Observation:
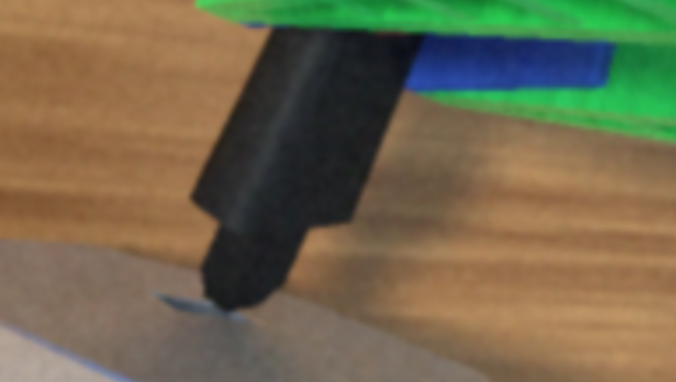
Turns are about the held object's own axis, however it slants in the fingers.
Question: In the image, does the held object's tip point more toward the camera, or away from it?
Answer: Away
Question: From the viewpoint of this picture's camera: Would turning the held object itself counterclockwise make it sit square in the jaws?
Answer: No
